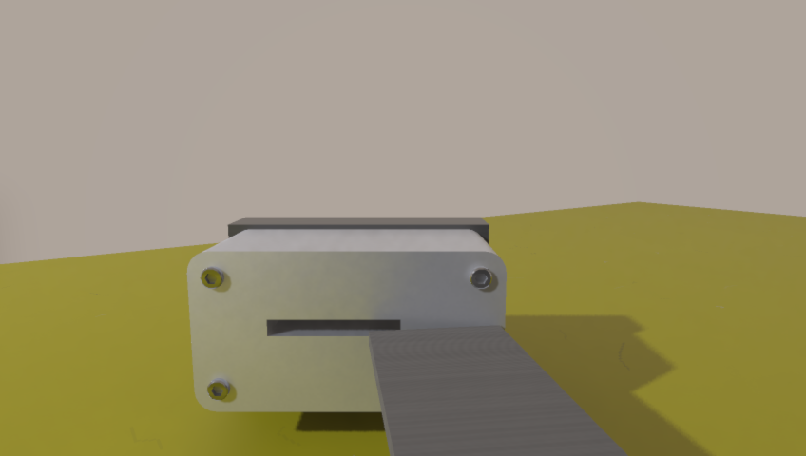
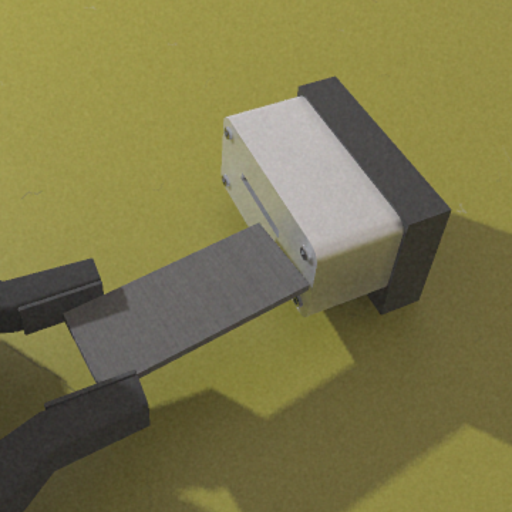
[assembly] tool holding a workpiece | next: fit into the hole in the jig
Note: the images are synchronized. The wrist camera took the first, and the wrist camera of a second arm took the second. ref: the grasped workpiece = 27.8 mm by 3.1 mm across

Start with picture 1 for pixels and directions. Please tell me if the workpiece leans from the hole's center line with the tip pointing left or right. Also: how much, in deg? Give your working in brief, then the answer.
Tip at (434, 334)
30 mm back along its center line: (473, 401)
If it were straight, that would be at (446, 403)
The difference has a component of 25.9 px right
At about 6.52 px/mm, that's 25.9 / 6.52 = 4.0 mm
Its tail end leans asin(4.0 / 30) = 8° that way, so its tip points left
Final answer: 8° left
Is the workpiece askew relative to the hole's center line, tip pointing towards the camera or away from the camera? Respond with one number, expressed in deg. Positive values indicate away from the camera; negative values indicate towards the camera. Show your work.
Tip at (434, 334)
30 mm back along its center line: (473, 401)
If it were straight, that would be at (446, 403)
The difference has a component of 4.5 px towards the camera
At about 6.15 px/mm, that's 4.5 / 6.15 = 0.7 mm
Its tail end leans asin(0.7 / 30) = 1° that way, so its tip points away from the camera
Final answer: 1
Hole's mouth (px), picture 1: (333, 327)
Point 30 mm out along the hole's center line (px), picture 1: (308, 392)
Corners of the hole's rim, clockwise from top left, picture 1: (266, 319), (400, 319), (400, 336), (267, 336)
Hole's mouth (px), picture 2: (259, 203)
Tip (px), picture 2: (283, 255)
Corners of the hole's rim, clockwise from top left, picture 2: (241, 171), (279, 231), (278, 238), (241, 178)
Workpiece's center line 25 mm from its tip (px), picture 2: (217, 287)
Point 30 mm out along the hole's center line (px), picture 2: (177, 230)
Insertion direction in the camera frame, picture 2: [0.92, -0.25, 0.29]
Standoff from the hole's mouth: 2.0 mm
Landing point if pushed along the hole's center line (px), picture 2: (288, 253)
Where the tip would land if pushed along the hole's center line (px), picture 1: (434, 331)
